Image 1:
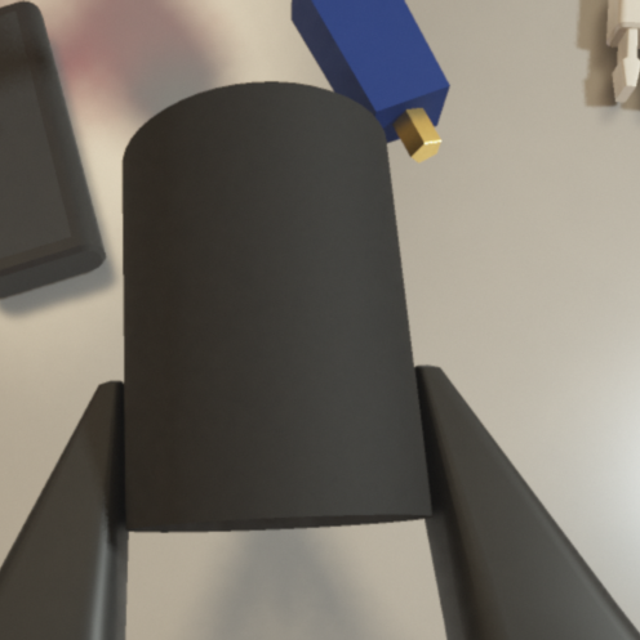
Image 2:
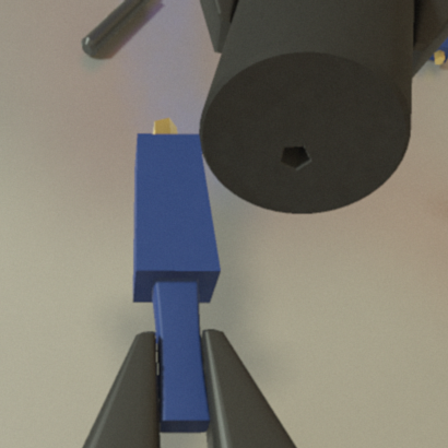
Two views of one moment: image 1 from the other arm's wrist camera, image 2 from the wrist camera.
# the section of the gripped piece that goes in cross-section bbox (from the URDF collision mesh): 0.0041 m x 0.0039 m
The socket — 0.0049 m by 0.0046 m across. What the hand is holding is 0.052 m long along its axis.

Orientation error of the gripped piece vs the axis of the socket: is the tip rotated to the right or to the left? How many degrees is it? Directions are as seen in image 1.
Right, 17.6 degrees

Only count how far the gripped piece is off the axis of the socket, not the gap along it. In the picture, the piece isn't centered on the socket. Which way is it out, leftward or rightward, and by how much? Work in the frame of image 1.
Rightward, 22.3 mm

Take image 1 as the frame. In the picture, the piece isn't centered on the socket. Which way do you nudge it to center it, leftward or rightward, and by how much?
Leftward, 22.3 mm

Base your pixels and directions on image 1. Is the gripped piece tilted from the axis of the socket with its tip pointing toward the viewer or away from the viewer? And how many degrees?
Toward, 2.5 degrees
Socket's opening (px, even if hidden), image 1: [250, 176]
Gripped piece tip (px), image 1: [426, 151]
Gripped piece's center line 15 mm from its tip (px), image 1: [378, 66]
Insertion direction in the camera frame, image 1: [0.04, 0.97, -0.26]
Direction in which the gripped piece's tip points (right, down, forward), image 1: [0.32, 0.88, -0.35]
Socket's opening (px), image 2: [294, 157]
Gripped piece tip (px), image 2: [164, 126]
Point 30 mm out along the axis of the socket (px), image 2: [269, 297]
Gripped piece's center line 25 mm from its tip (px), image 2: [172, 248]
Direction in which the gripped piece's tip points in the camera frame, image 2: [-0.01, -0.88, 0.47]
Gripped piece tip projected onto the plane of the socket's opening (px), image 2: [165, 123]
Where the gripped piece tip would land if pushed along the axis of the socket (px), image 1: [427, 157]
